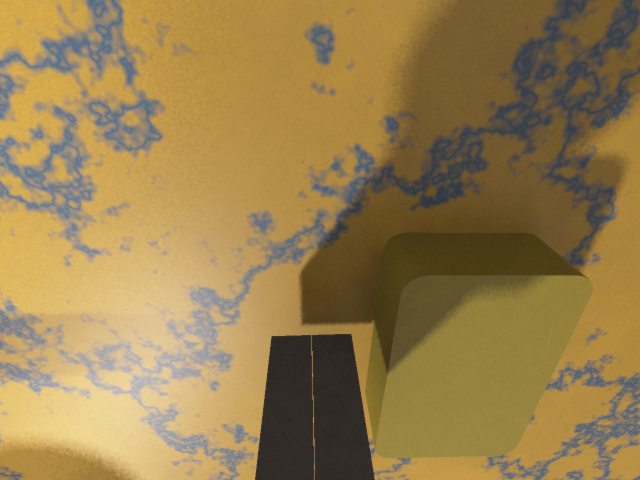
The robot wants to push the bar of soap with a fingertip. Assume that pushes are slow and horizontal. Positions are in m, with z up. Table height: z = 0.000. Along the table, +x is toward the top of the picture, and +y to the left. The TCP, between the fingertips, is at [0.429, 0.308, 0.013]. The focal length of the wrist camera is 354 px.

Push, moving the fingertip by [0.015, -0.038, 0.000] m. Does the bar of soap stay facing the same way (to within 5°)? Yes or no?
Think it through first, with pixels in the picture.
The push goes from [312, 357] to [429, 320].
In the picture, it goes mostly right.
The center of mass is at [454, 353].
The push's line passes above the center of mass.
Pushing right, above the center of mass, turns it clockwise.
Answer: No

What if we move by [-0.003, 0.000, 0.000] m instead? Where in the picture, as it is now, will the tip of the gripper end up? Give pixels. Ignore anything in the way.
[312, 364]

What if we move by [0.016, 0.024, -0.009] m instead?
[240, 303]

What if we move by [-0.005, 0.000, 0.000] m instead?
[310, 367]
